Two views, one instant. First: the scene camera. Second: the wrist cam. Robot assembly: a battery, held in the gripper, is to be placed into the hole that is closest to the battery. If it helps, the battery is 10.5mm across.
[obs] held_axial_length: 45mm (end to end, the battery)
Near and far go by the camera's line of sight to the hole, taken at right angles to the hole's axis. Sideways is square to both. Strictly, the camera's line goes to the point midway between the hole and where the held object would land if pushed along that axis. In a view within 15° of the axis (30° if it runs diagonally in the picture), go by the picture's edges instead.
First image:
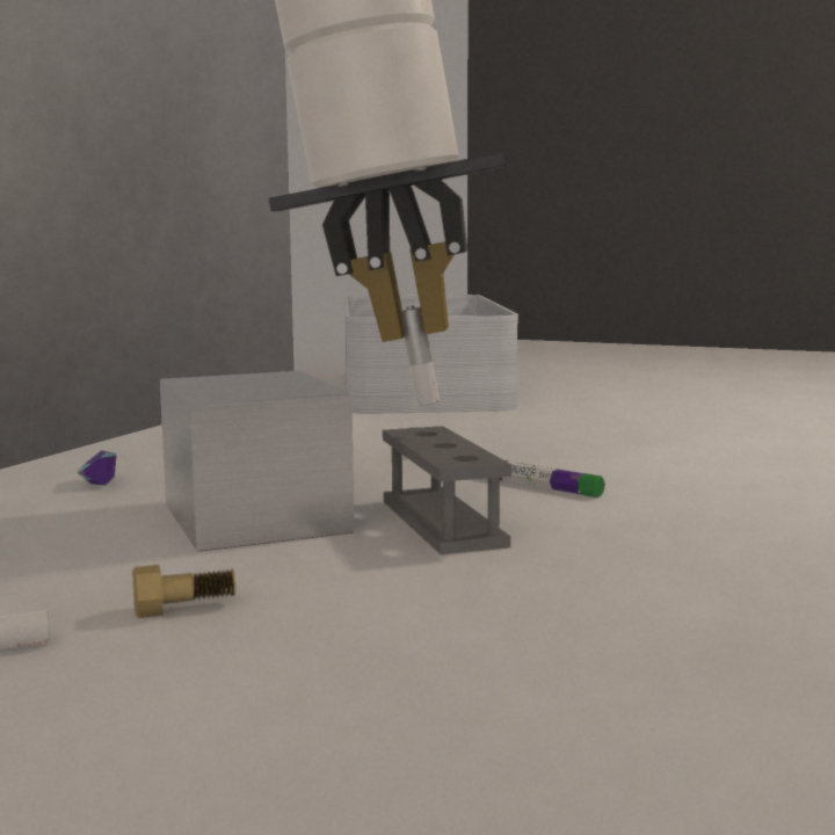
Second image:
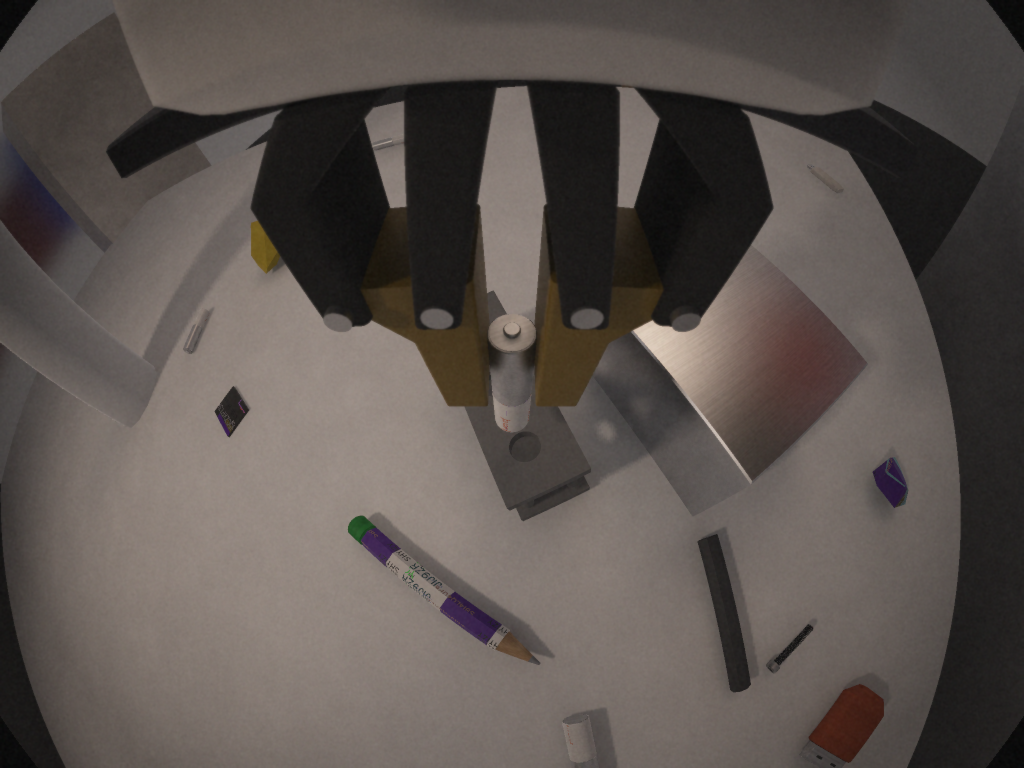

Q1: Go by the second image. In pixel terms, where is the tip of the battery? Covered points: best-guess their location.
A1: (512, 416)
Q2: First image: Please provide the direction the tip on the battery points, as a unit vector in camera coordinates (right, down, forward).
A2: [0.18, 0.97, 0.17]
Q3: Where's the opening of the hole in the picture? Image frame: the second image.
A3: (524, 446)
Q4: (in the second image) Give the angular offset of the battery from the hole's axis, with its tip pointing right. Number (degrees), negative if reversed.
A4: -10
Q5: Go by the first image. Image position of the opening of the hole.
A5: (426, 434)
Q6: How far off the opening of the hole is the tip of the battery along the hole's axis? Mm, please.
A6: 15 mm
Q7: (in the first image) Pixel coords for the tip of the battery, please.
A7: (428, 403)
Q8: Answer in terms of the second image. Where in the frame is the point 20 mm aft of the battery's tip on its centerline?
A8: (512, 386)
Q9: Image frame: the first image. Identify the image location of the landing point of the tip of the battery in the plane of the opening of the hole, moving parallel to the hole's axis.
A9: (428, 436)
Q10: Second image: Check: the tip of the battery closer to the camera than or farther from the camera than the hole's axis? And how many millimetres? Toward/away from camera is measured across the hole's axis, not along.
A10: 5 mm farther
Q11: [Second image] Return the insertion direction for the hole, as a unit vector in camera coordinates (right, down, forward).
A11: [0.18, 0.46, 0.87]
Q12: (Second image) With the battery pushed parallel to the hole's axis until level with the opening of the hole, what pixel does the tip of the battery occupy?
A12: (519, 434)
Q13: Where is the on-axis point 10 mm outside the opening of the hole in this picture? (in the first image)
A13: (425, 413)
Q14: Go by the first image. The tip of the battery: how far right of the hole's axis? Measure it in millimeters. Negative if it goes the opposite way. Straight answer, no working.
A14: 1
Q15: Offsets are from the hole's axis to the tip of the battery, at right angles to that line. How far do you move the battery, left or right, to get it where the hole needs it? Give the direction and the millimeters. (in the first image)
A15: 1 mm left
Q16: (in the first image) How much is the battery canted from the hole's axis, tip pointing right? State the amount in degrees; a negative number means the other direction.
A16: 10
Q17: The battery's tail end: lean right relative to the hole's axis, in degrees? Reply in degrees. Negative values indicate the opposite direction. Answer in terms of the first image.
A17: -10
